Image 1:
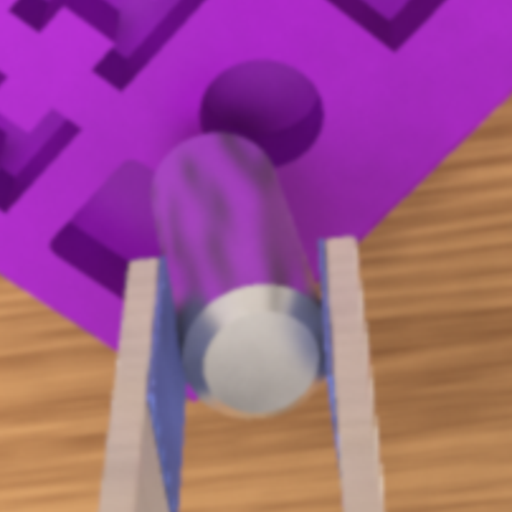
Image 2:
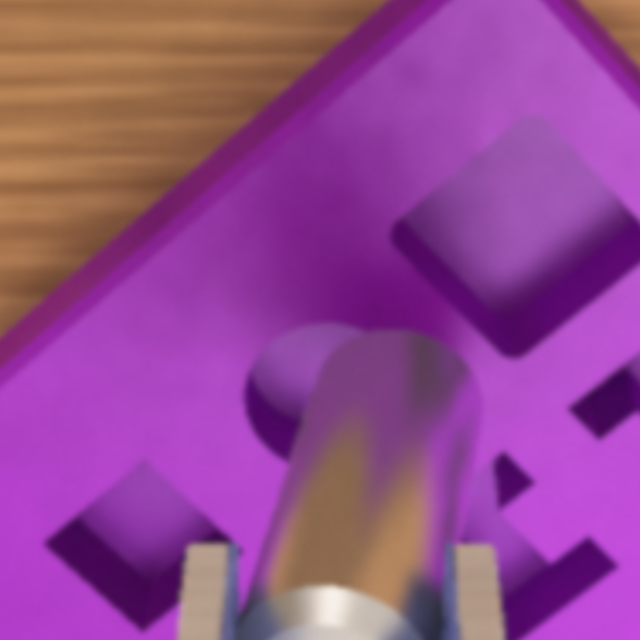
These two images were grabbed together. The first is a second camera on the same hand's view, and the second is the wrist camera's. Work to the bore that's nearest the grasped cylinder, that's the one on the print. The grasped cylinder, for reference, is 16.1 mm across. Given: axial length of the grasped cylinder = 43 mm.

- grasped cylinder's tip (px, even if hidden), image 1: (212, 184)
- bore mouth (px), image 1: (261, 115)
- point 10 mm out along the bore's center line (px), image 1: (262, 153)
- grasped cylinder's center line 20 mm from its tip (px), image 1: (232, 258)
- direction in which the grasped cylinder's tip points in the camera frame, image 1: [-0.16, -0.36, 0.92]
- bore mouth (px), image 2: (327, 398)
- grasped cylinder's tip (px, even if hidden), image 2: (400, 393)
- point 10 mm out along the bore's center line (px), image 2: (326, 448)
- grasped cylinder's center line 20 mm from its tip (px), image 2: (370, 515)
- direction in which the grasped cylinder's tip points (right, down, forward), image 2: [0.14, -0.48, 0.86]
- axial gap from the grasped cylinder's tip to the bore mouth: 8.0 mm
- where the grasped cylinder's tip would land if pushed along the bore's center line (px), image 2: (398, 355)
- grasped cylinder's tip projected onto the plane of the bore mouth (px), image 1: (214, 153)
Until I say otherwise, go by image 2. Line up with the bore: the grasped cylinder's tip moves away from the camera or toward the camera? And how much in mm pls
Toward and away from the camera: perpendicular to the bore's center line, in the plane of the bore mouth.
4.7 mm away
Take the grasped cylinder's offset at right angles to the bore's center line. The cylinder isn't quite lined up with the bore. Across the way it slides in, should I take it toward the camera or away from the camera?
away
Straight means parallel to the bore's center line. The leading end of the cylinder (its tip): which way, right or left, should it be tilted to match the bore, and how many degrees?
Left, 9°
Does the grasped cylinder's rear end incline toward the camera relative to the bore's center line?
no
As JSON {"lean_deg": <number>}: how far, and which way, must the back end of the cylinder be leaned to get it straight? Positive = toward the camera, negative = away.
{"lean_deg": 4}
